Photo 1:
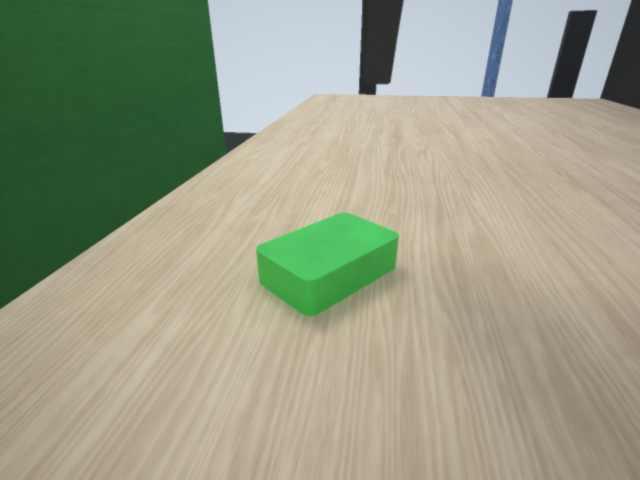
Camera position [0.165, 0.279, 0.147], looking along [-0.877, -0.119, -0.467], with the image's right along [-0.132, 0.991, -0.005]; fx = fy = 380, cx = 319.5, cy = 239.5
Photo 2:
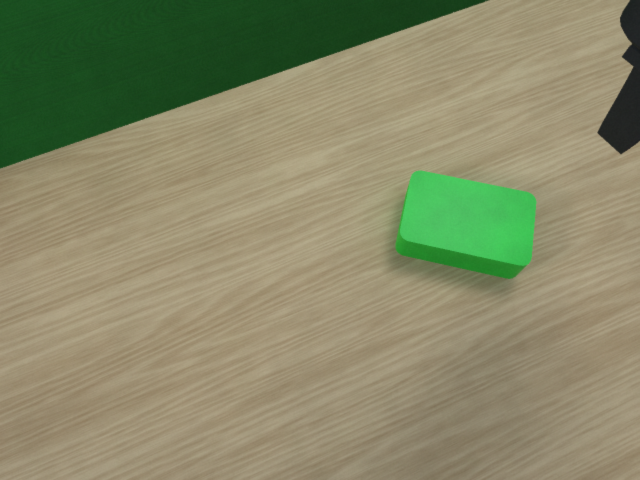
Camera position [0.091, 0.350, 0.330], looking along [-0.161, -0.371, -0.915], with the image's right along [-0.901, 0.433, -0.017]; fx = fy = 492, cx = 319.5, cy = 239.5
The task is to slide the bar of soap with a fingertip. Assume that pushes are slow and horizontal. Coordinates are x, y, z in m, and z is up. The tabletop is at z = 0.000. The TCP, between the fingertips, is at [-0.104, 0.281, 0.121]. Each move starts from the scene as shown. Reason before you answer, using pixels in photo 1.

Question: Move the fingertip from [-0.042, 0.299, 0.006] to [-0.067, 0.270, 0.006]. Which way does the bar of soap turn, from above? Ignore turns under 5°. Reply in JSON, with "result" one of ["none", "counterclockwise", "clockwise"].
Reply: Center of mass: [329, 257]
Path: [394, 286] to [351, 263]
Looking along the push, its line passes 0.014 m right of the center of mass.
Pushing on the right turns it counterclockwise.
Answer: {"result": "counterclockwise"}

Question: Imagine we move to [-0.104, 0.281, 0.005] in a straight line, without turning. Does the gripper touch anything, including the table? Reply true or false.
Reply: Path of the gripper's tip: [376, 83] to [367, 241]
Height above the table: 0.121 m to 0.005 m
After 0.095 m, a finger hits the bar of soap at [363, 218].
Answer: true
